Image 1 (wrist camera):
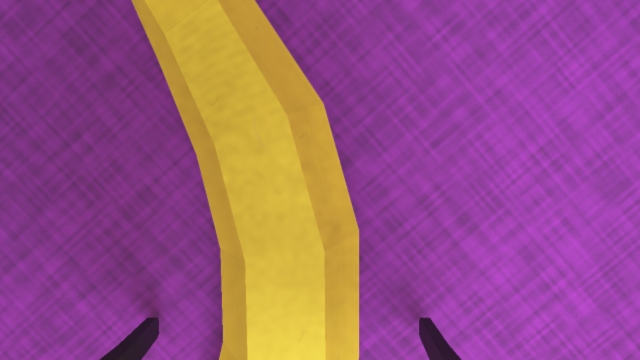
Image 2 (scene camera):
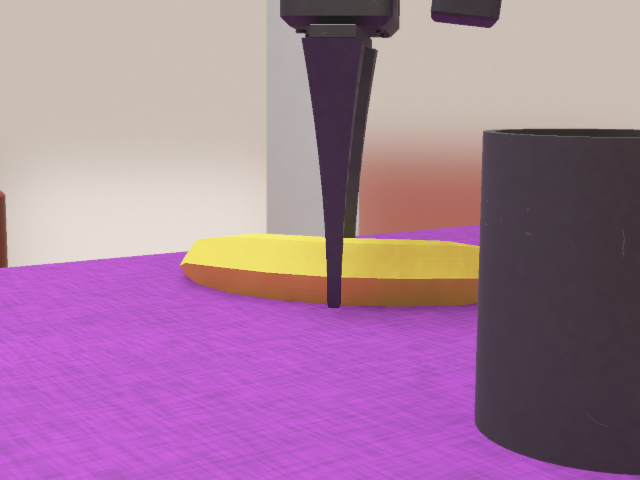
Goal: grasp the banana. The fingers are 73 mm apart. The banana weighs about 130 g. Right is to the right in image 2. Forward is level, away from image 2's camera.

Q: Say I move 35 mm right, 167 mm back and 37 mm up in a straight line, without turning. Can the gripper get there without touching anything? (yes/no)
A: no
